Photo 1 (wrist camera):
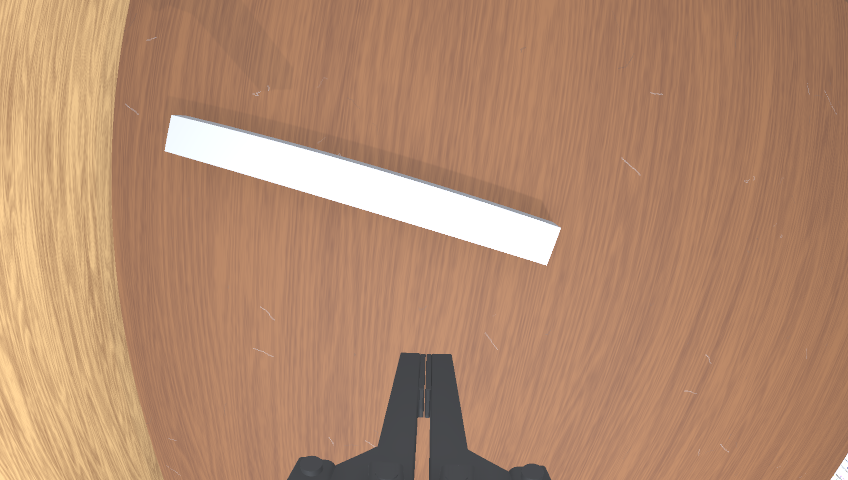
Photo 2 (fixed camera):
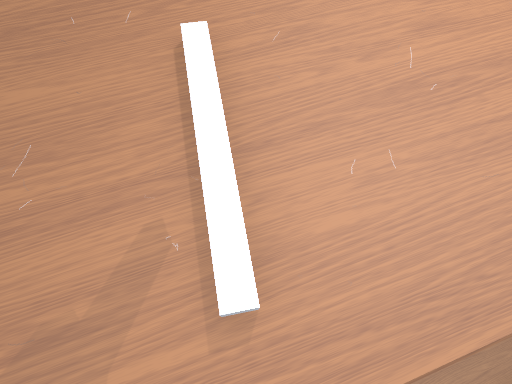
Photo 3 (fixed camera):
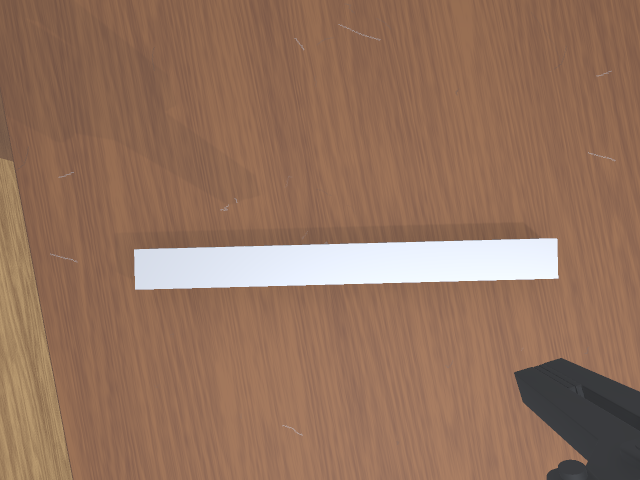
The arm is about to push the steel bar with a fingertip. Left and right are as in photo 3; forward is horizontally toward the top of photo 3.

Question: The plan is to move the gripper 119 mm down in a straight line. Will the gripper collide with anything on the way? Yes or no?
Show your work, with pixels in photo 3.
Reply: Path of the gripper's tip: [542, 380] to [436, 313]
Height above the table: 110 mm to -9 mm
After 110 mm, a finger hits the table at [445, 323].
Answer: Yes
